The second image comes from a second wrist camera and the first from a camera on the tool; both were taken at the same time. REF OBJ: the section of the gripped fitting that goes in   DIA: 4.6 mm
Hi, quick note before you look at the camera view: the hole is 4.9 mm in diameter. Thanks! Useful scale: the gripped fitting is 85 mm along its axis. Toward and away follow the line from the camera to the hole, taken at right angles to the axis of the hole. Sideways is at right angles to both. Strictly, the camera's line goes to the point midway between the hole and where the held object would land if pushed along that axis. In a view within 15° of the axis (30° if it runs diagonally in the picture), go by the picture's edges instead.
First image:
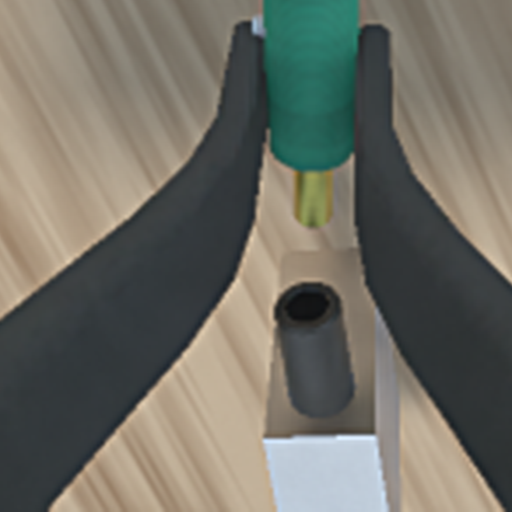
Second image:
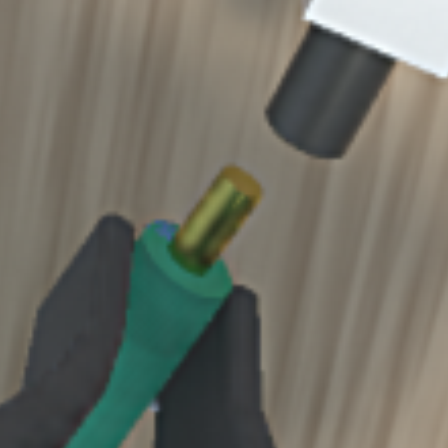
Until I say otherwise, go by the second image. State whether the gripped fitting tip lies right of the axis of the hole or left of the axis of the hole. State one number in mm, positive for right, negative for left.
-2.8
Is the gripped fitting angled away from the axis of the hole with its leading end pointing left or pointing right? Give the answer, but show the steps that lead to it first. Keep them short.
Leading end at (243, 181)
20 mm back along its center line: (133, 332)
If it were straight, that would be at (157, 345)
The difference has a component of 26.3 px left
At about 10.43 px/mm, that's 26.3 / 10.43 = 2.5 mm
Its tail end leans asin(2.5 / 20) = 7° that way, so its leading end points right
So: right
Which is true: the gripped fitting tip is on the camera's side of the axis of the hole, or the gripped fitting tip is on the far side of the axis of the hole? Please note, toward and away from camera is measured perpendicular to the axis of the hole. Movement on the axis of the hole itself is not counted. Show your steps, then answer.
The second image: leading end at (243, 181), hole at (304, 134)
The first image: leading end at (312, 214), hole at (307, 305)
Let g be the gap along the axis, d the offset away from the second image's camera, and s the offset to the right in the second image
s ≈ -2.8 mm
In the second image it looks 6.6 mm out along the axis: 0.91 g - 0.41 d = 6.6
In the first image it looks 9.2 mm out along the axis: 0.73 g + 0.68 d - 0.05 s = 9.2
Solving: g = 8.9 mm, d = 3.7 mm
So: far side
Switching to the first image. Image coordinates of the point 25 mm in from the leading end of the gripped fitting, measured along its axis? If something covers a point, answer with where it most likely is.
(311, 29)
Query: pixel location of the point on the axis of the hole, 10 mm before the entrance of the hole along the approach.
(294, 235)
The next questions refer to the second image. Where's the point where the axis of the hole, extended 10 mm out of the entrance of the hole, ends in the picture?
(256, 222)
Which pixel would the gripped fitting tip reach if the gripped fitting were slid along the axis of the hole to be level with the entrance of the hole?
(284, 103)
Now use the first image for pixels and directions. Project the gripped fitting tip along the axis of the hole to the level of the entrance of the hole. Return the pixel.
(323, 275)
